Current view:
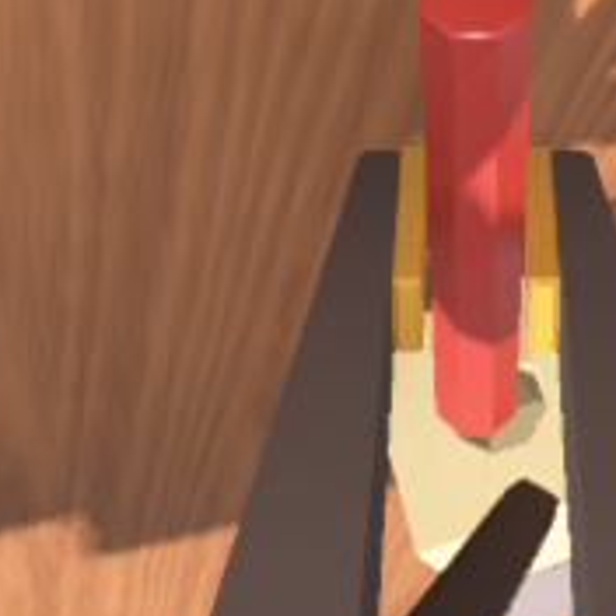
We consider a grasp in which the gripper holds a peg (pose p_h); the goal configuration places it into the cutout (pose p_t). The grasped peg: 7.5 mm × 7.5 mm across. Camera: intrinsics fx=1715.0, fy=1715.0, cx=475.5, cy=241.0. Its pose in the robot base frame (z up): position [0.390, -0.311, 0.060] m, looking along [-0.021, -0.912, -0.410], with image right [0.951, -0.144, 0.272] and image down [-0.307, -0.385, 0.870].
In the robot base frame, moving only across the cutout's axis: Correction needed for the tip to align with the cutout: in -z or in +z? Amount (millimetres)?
0.5 mm +z
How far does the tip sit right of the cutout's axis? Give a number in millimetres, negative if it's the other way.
-1.7
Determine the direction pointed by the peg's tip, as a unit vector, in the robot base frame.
[-0.19, -0.97, 0.15]
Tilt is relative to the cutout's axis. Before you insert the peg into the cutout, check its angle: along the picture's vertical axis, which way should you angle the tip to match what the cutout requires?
Up
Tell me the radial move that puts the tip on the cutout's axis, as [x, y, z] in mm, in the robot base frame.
[1.6, 0.2, 0.5]
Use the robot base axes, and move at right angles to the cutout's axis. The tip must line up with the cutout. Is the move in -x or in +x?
+x
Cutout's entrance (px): (496, 403)
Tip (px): (476, 400)
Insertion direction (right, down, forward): [0.24, 0.35, 0.90]
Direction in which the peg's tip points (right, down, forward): [0.00, 0.56, 0.83]
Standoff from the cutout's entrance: 1.3 mm
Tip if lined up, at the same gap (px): (493, 399)
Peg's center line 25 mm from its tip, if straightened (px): (399, 316)
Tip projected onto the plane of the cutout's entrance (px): (479, 404)
